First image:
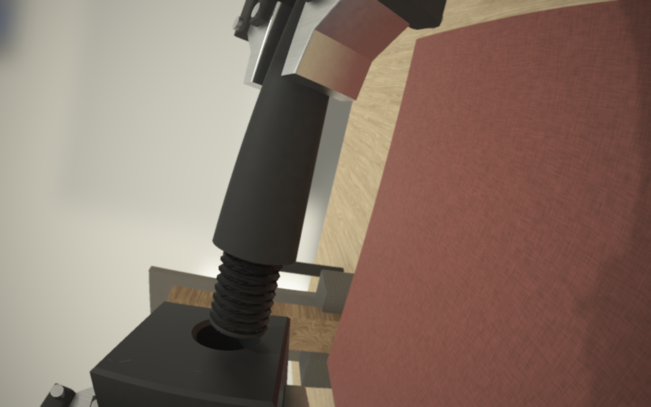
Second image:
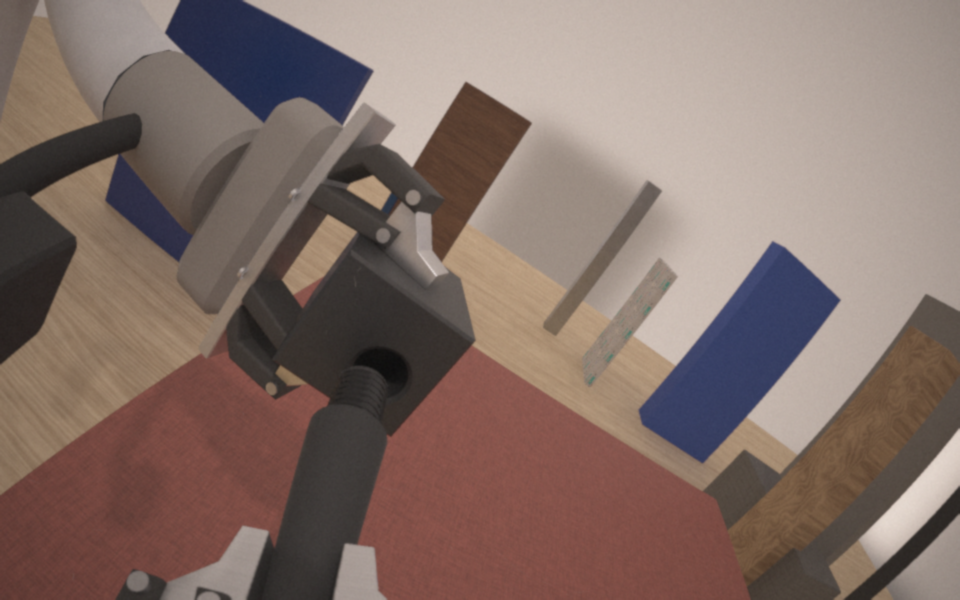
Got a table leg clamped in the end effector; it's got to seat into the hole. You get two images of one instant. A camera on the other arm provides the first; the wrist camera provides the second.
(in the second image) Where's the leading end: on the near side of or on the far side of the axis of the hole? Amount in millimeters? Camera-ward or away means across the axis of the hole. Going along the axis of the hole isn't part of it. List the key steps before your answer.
The second image: leading end at (362, 386), hole at (379, 376)
The first image: leading end at (237, 324), hole at (227, 332)
Let g be the gap along the axis, d the offset away from the second image's camera, and s the offset to the right in the second image
s ≈ -4.5 mm
In the second image it looks 3.7 mm out along the axis: 0.47 g + 0.88 d + 0.03 s = 3.7
In the first image it looks 2.1 mm out along the axis: 0.88 g + 0.1 d + 0.46 s = 2.1
Solving: g = 4.5 mm, d = 1.9 mm
Final answer: Far side, 1.9 mm
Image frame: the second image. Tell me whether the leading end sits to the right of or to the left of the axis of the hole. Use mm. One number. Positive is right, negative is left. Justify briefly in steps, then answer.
Leading end at (362, 386), hole at (379, 376)
Gap along the axis ≈ 4.4 mm
Pushed straight in, it lands at (364, 379)
Its miss has a component of 14.7 px left
Scale that way ≈ 3.29 px/mm
Offset = 14.7 / 3.29 = 4.5 mm
Final answer: -4.5
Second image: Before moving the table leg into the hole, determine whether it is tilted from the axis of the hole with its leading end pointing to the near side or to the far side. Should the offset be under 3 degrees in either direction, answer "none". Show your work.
Leading end at (362, 386)
50 mm back along its center line: (323, 520)
If it were straight, that would be at (341, 498)
The difference has a component of 26.9 px to the far side
At about 3.23 px/mm, that's 26.9 / 3.23 = 8.3 mm
Its back end leans asin(8.3 / 50) = 10° that way, so its leading end points to the near side
Final answer: Near side
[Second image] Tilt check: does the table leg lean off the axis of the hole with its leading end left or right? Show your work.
Leading end at (362, 386)
50 mm back along its center line: (323, 520)
If it were straight, that would be at (341, 498)
The difference has a component of 16.2 px left
At about 4.58 px/mm, that's 16.2 / 4.58 = 3.5 mm
Its back end leans asin(3.5 / 50) = 4° that way, so its leading end points right
Final answer: Right
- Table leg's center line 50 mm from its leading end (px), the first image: (283, 135)
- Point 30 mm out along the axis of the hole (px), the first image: (228, 227)
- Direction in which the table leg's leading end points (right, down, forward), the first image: [-0.26, 0.96, 0.08]
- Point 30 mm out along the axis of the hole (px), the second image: (371, 431)
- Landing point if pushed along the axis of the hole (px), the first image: (237, 339)
